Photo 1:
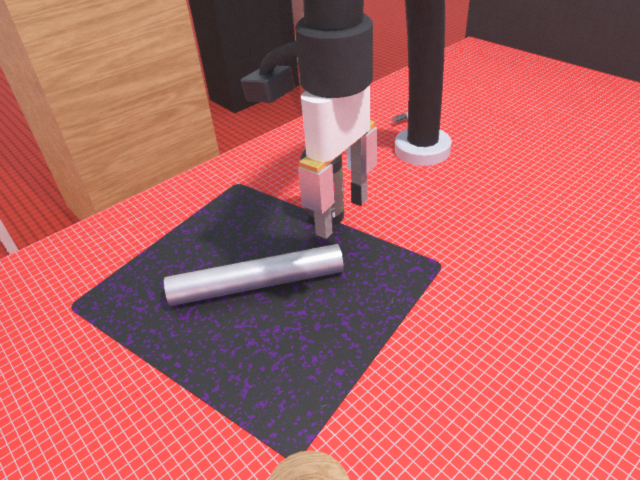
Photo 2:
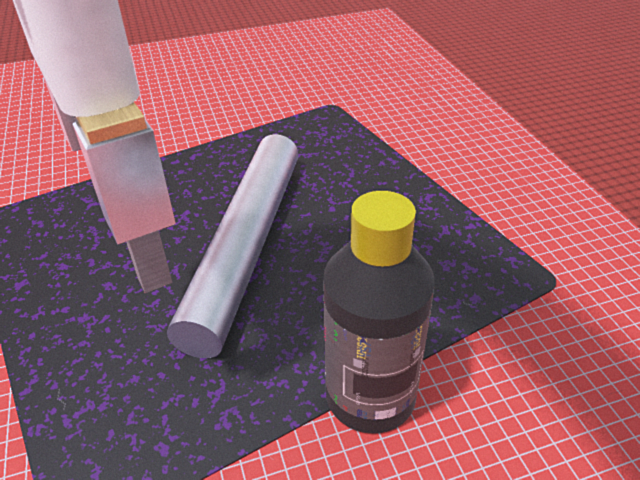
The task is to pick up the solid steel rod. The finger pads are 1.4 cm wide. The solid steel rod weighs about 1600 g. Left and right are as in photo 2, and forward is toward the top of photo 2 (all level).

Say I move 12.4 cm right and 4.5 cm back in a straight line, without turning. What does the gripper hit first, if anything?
The bottle
